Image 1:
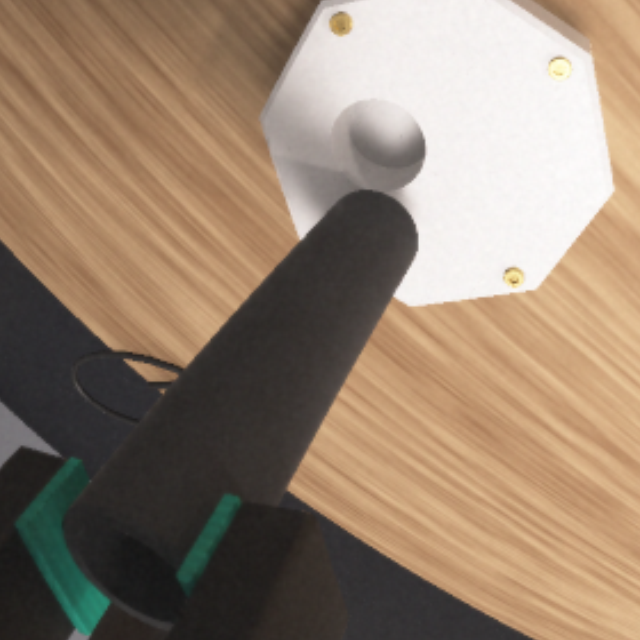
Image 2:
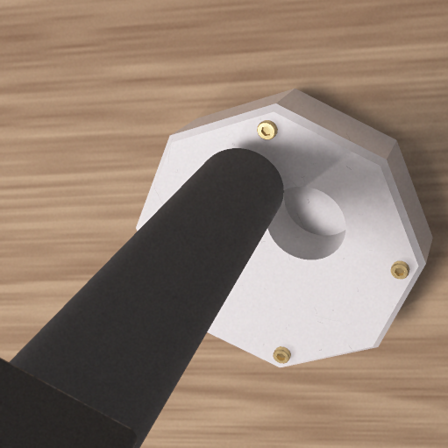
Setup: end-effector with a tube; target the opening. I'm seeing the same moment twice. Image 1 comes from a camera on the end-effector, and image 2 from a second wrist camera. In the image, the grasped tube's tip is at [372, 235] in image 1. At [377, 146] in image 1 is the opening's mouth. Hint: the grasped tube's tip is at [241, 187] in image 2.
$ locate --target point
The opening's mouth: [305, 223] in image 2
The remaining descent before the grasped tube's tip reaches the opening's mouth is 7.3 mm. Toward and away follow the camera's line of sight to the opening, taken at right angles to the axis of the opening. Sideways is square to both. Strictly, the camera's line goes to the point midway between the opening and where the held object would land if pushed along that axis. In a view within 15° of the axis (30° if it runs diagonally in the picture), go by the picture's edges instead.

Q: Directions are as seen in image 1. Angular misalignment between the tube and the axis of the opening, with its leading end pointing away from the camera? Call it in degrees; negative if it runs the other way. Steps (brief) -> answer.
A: If it were straight, the tube would be seen about 32° from end-on
It's seen about 30° from end-on
Its back end leans 32 - 30 = 2° towards the camera, so its leading end points away from the camera
Answer: 2

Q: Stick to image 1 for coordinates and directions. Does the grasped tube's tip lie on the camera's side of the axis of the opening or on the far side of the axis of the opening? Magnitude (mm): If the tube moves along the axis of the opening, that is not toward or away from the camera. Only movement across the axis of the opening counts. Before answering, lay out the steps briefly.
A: Image 1: leading end at [372, 235], opening at [377, 146]
Image 2: leading end at [241, 187], opening at [305, 223]
Let g be the gap along the axis, d the offset away from image 1's camera, and s the offset to the right in image 1
s ≈ 10.3 mm
In image 1 it looks 20.4 mm out along the axis: 0.44 g + 0.9 d - 0.05 s = 20.4
In image 2 it looks 1.4 mm out along the axis: 0.56 g - 0.48 d + 0.68 s = 1.4
Solving: g = 7.0 mm, d = 19.8 mm
Answer: far side, 19.8 mm

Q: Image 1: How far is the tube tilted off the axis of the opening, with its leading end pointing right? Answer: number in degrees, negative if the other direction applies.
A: 6
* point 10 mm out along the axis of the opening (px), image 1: [367, 161]
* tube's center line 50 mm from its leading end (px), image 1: [300, 332]
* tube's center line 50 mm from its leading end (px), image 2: [169, 282]
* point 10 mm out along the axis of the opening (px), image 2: [295, 239]
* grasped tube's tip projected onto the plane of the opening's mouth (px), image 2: [251, 178]
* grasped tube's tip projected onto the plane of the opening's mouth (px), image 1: [378, 223]

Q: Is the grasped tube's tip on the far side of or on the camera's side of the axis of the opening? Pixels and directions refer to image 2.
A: camera's side

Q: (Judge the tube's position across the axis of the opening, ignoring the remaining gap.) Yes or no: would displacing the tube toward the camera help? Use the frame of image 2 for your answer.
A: No

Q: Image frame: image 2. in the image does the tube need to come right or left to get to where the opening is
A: right

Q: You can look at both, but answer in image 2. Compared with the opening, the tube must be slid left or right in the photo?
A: Right
